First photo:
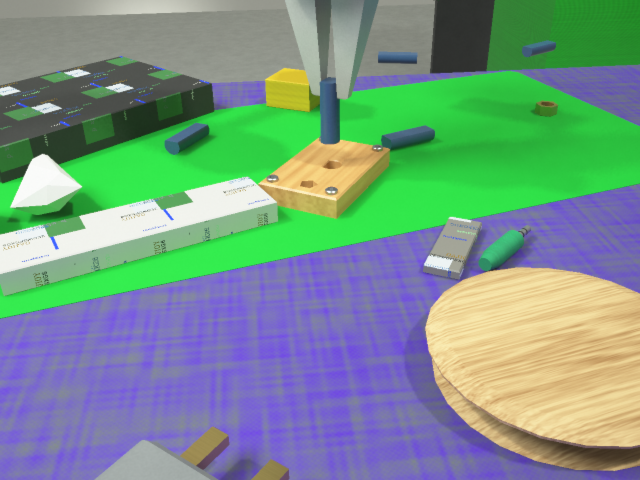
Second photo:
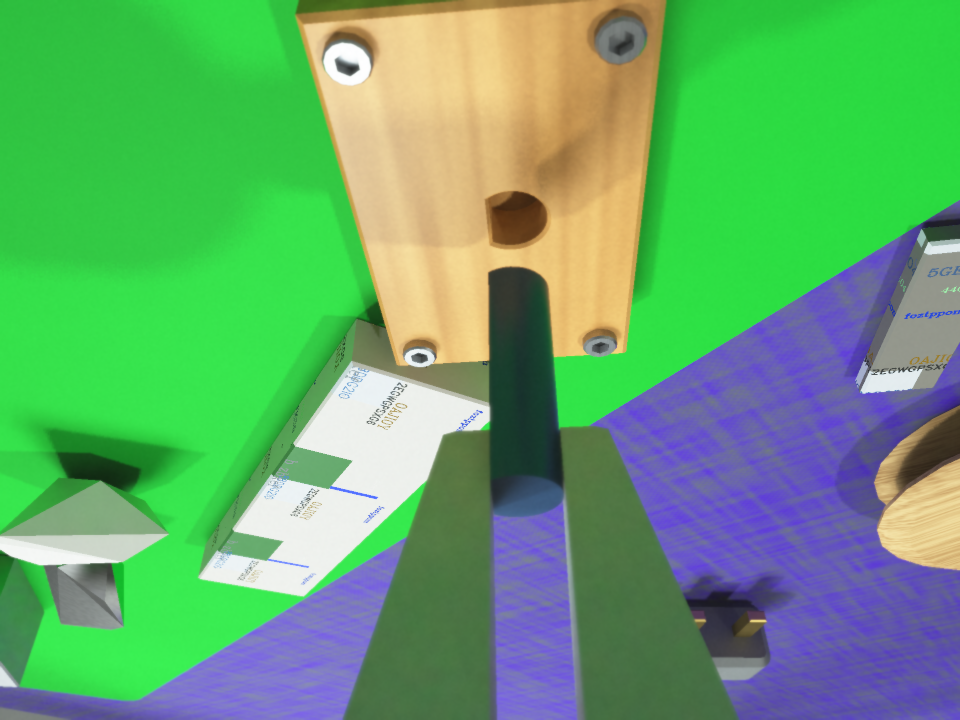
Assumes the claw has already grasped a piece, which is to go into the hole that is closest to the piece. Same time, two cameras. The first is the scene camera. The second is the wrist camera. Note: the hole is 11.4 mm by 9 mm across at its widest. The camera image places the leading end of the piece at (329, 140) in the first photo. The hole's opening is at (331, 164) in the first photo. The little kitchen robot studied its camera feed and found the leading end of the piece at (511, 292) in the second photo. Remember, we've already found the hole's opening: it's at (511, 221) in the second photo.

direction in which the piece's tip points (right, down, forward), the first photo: [0.02, 0.86, 0.50]
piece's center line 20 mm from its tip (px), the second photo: (515, 406)
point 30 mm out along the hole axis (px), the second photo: (519, 376)
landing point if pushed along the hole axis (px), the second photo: (508, 226)
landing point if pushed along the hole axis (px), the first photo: (329, 164)
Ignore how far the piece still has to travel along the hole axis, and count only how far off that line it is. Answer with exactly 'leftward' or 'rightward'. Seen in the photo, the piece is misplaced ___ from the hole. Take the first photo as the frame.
leftward
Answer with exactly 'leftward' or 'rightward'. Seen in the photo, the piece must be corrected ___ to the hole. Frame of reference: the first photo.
rightward
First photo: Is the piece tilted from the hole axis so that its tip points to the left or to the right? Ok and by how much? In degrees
0°
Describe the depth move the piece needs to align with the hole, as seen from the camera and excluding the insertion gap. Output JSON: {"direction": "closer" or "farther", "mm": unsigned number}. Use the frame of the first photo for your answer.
{"direction": "farther", "mm": 0.6}
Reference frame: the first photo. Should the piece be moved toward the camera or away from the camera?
away from the camera
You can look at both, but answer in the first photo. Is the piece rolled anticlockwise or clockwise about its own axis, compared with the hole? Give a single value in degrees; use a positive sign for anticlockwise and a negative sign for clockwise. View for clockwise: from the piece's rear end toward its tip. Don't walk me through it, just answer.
-1
